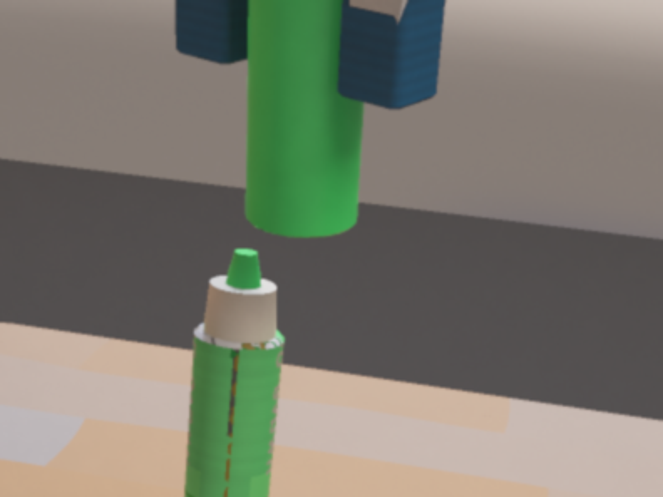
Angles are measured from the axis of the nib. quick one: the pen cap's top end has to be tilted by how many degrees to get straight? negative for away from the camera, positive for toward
-9°

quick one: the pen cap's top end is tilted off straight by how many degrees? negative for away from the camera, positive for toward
+9°

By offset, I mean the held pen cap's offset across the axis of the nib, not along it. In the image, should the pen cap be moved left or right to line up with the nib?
Left

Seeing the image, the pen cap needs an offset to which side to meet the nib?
The left

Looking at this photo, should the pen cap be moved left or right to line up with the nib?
It should be moved left.

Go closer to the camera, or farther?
Farther.

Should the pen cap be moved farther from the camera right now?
Yes

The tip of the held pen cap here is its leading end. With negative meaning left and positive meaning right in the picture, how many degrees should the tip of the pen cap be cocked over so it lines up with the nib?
-3°

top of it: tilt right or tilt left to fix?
right
